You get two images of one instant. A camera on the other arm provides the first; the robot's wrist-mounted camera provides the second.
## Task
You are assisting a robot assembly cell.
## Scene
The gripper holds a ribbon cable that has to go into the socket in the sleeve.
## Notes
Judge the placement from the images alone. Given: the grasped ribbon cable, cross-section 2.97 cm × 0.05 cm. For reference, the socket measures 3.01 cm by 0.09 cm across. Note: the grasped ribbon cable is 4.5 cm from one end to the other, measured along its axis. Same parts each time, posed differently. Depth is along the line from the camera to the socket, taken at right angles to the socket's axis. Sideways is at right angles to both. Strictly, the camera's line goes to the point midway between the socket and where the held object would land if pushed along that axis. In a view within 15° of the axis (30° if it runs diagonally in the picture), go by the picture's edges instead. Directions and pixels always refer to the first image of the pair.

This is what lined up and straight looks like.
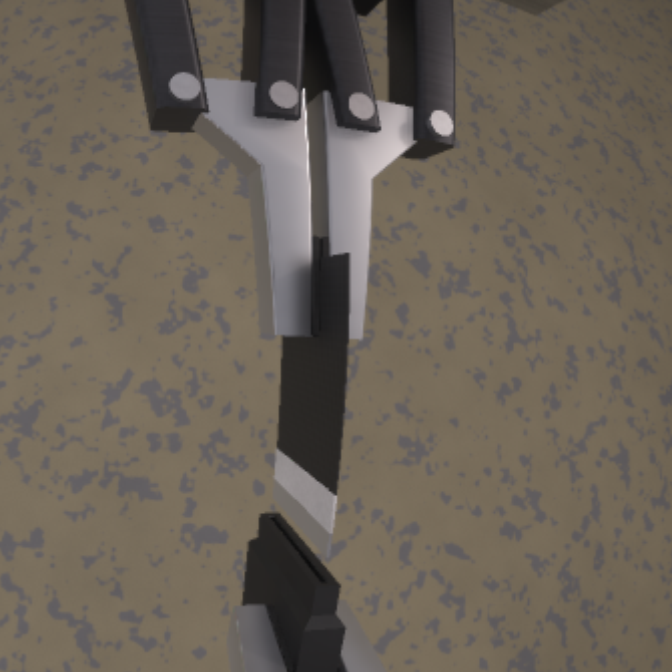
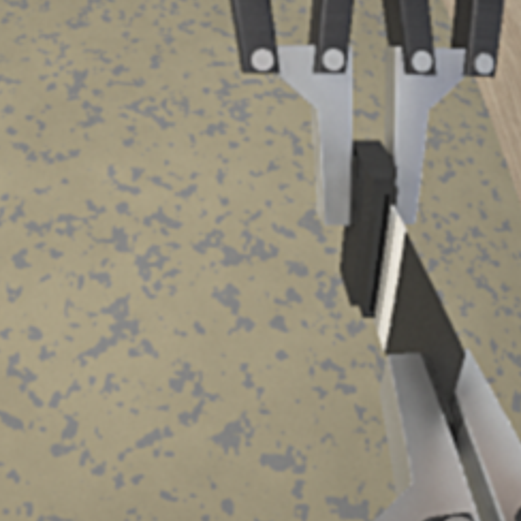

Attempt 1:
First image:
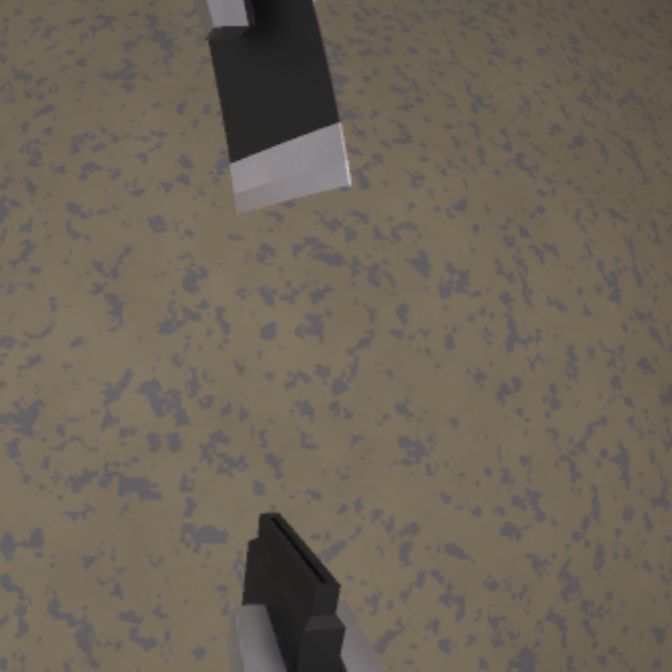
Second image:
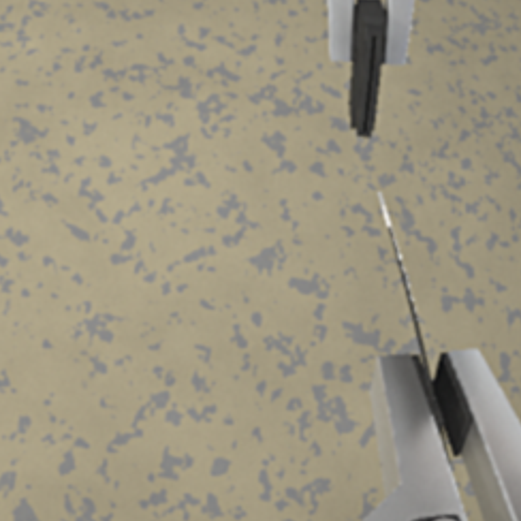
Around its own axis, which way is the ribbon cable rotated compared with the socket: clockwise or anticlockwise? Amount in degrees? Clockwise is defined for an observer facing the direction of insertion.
22° anticlockwise
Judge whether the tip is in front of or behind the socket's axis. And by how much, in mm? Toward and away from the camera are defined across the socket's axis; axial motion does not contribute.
4 mm behind
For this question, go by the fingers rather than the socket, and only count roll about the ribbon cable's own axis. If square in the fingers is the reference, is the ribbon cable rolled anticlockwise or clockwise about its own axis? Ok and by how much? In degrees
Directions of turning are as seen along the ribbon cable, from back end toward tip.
22° anticlockwise

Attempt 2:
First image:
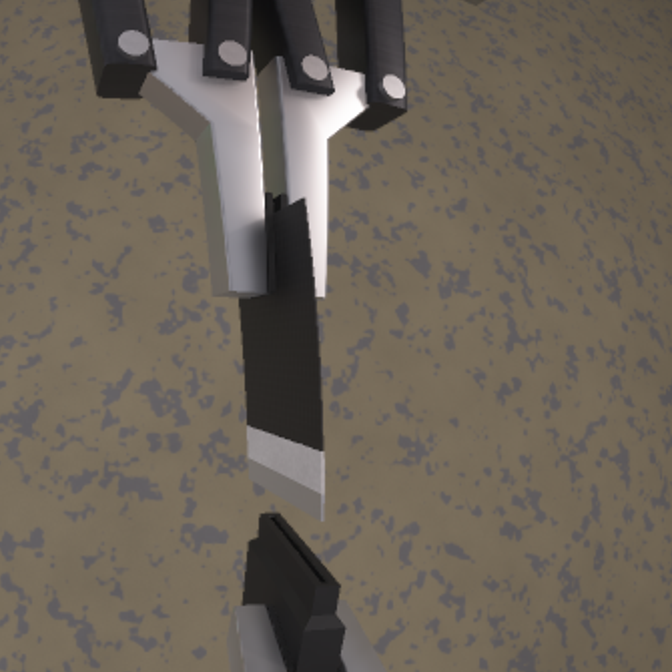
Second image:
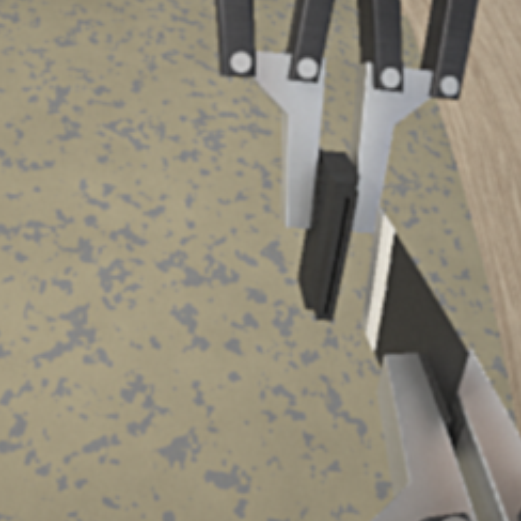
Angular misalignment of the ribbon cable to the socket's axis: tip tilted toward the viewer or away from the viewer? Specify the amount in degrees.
2° toward
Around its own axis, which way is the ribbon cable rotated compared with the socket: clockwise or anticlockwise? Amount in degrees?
6° anticlockwise
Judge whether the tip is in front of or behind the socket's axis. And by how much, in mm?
5 mm in front
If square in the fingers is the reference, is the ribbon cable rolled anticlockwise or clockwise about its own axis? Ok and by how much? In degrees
0°

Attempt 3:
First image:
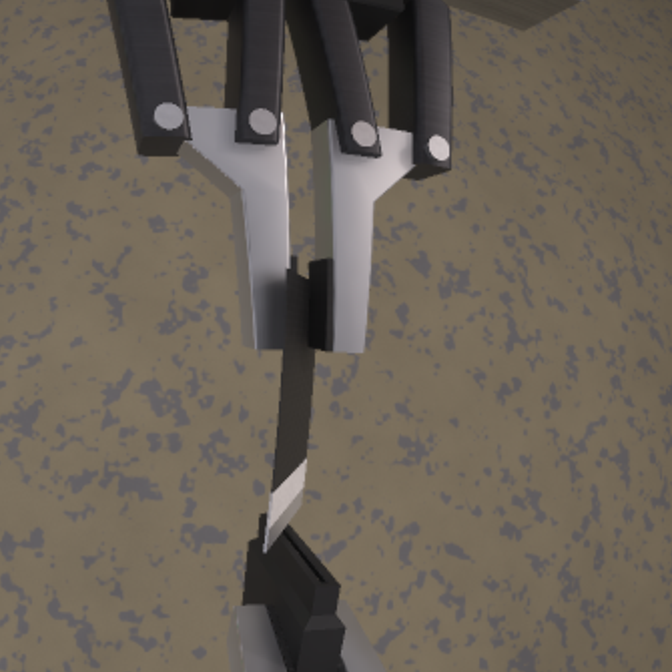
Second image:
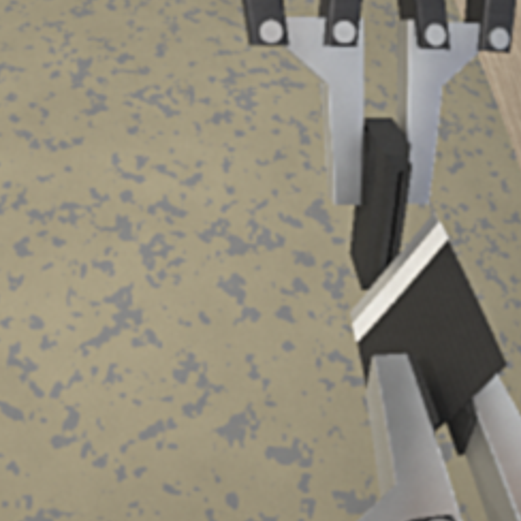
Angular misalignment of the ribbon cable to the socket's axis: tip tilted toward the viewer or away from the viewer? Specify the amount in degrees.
1° toward
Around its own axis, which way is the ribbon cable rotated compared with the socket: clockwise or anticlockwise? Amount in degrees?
31° clockwise
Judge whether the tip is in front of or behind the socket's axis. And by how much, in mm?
6 mm behind
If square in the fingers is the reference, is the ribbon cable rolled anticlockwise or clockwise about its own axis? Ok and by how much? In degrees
31° clockwise
